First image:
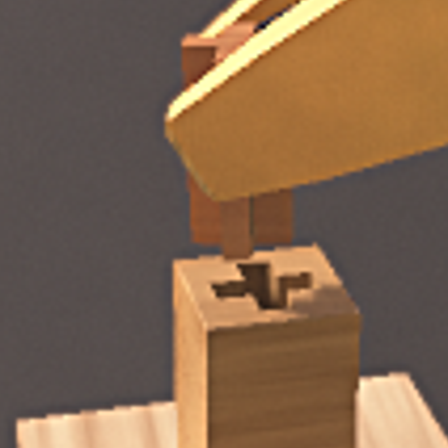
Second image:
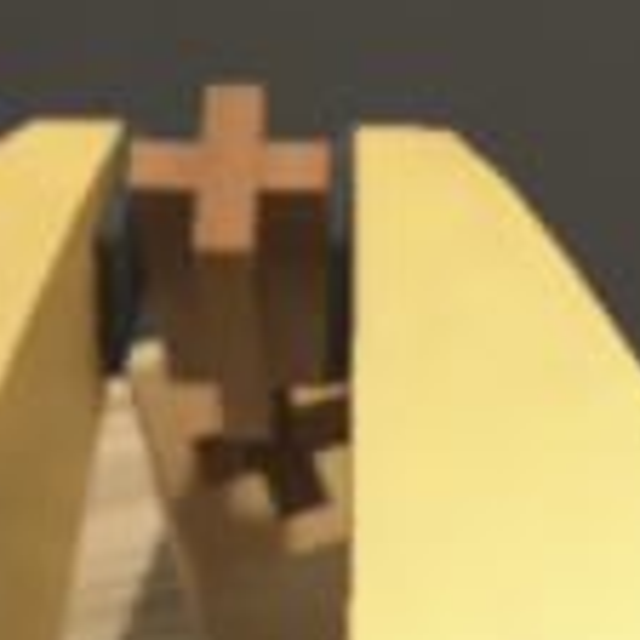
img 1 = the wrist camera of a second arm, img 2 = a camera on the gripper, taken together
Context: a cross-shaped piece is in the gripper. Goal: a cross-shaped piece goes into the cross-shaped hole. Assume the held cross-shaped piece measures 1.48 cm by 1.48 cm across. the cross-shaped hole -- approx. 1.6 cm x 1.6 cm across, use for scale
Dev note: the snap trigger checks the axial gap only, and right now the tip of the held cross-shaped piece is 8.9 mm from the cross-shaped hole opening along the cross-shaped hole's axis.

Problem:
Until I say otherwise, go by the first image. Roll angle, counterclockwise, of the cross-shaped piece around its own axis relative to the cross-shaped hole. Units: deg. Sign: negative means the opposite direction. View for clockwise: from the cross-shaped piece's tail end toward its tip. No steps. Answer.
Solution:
-20
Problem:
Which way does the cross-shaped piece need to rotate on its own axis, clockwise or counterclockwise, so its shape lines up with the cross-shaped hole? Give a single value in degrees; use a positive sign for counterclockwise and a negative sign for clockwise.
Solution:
20
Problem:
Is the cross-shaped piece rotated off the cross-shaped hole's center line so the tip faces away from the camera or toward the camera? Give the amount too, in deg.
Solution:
1° away
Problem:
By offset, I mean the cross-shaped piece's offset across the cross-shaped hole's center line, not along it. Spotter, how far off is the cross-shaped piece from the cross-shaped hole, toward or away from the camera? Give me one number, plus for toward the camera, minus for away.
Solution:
+1.9 mm
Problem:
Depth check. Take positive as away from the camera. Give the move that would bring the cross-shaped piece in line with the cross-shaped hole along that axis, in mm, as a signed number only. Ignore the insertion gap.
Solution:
+1.9
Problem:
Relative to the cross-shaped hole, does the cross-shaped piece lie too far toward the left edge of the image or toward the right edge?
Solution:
It lies too far toward the left edge.
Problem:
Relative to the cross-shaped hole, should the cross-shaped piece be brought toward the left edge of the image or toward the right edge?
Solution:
It should be brought toward the right edge.
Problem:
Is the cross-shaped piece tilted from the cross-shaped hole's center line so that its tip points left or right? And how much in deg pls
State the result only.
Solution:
2° right
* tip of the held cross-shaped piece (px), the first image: x=242, y=238
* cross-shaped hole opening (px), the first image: x=264, y=285
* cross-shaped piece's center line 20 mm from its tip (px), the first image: x=238, y=114
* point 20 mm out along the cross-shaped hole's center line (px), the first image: x=265, y=165
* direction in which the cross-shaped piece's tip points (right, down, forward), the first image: [0.04, 0.84, 0.55]
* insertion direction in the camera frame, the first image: [0.01, 0.84, 0.54]
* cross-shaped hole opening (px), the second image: x=278, y=439
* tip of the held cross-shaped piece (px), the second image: x=251, y=366
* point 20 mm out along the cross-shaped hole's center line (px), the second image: x=270, y=340
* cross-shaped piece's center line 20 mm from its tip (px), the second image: x=237, y=245
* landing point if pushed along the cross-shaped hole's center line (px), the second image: x=256, y=408
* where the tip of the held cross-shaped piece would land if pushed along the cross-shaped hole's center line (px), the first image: x=242, y=291
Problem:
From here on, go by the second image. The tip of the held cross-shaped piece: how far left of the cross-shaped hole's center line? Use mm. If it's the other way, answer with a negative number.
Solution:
1.8
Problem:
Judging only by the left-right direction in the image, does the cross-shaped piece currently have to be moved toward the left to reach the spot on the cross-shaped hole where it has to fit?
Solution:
No
